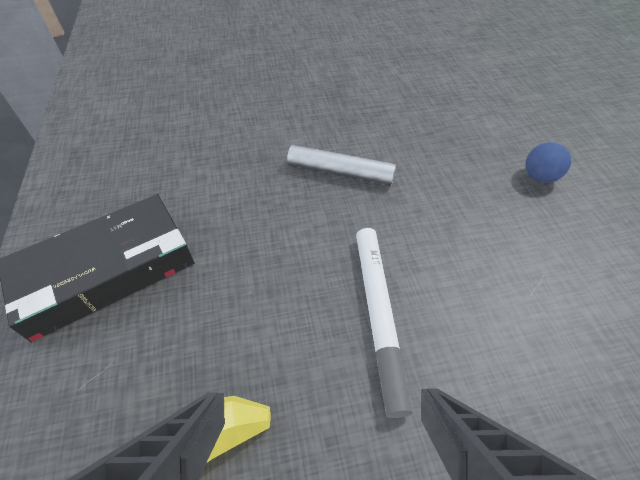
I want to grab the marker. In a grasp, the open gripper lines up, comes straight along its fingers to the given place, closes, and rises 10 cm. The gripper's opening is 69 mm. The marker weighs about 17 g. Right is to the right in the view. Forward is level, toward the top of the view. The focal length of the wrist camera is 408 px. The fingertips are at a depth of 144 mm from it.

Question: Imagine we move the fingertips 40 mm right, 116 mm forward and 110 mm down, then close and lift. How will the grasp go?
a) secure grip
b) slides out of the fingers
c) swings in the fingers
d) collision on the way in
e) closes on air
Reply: a

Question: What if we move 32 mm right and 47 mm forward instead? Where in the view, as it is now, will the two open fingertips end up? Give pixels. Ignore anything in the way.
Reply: (315, 291) and (478, 288)

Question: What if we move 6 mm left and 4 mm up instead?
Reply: (205, 404) and (405, 401)

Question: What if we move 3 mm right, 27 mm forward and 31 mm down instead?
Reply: (253, 365) and (405, 362)
